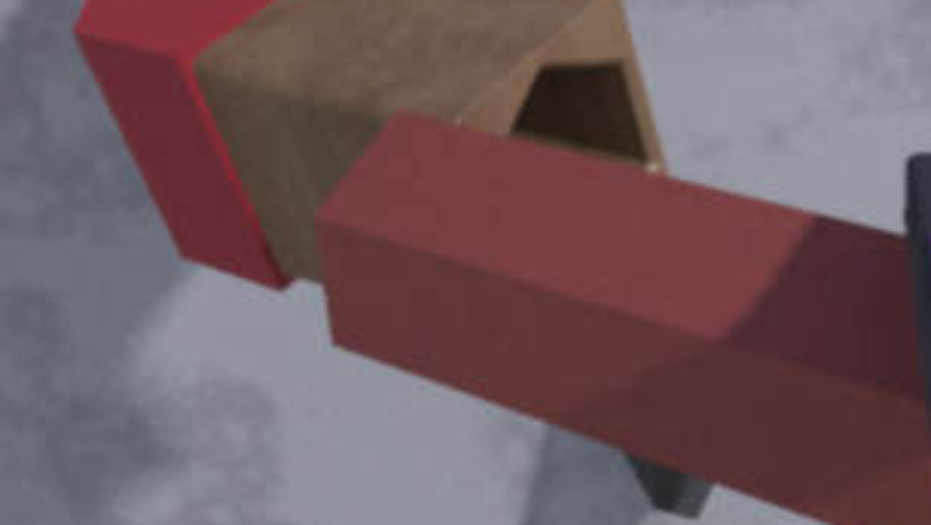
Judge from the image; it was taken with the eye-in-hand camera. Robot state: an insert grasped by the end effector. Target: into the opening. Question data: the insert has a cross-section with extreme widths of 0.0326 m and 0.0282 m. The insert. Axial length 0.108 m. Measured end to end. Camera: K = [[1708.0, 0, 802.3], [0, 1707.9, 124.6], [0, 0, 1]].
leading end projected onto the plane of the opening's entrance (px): x=412, y=236
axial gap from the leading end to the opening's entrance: 0.2 mm
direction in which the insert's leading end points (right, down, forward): [-0.83, -0.18, 0.53]
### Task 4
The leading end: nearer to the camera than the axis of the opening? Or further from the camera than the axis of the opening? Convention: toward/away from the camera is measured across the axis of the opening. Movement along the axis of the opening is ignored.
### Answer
nearer
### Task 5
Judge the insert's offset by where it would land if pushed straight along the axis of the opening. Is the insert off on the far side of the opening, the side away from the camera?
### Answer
No
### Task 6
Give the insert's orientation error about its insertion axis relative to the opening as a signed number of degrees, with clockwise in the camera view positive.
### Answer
15°
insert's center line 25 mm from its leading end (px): x=571, y=284
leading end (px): x=413, y=236
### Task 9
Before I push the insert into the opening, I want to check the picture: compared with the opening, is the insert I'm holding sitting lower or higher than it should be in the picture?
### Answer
lower
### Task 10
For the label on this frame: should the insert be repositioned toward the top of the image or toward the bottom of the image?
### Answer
Top
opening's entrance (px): x=576, y=174
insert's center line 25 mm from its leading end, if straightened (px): x=571, y=284
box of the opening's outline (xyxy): [492, 65, 651, 287]
